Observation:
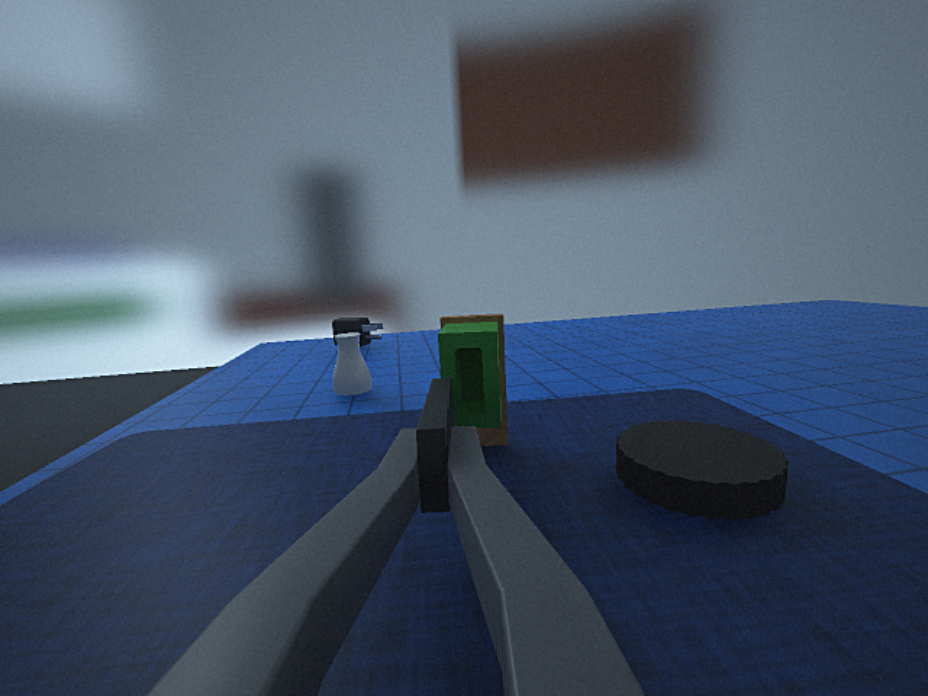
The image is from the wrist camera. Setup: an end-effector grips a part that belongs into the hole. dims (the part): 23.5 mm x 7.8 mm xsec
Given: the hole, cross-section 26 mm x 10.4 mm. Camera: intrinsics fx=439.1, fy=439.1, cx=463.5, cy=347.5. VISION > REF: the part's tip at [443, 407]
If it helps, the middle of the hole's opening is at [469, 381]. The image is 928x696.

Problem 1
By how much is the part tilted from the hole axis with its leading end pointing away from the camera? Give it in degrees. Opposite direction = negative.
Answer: 3
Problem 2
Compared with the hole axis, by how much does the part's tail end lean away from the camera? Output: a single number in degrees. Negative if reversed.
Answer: -3
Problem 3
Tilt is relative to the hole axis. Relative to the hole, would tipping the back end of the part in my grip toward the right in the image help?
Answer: No
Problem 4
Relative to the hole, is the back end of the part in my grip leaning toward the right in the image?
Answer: Yes
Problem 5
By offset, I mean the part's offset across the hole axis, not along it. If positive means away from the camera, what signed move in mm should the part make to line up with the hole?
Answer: -13 mm
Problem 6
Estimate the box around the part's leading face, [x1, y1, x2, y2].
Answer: [431, 377, 455, 436]
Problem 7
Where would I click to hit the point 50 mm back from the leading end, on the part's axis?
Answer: [434, 461]
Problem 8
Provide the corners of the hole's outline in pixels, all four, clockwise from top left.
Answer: [454, 348], [481, 347], [484, 413], [458, 413]
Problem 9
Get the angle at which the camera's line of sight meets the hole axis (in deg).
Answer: 16 degrees
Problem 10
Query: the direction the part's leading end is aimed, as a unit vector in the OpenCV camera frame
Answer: [0.00, -0.16, 0.99]
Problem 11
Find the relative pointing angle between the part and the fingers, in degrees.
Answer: 0 degrees
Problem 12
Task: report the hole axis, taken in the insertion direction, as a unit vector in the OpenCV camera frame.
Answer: [0.08, -0.19, 0.98]
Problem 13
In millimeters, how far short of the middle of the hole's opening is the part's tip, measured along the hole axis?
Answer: 1 mm
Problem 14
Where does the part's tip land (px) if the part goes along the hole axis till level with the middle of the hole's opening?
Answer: [443, 406]
